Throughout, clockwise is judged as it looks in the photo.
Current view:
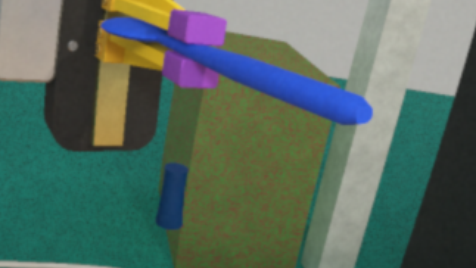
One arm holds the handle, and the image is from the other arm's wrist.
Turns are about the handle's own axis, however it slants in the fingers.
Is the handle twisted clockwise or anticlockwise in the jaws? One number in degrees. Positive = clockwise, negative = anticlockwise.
-6
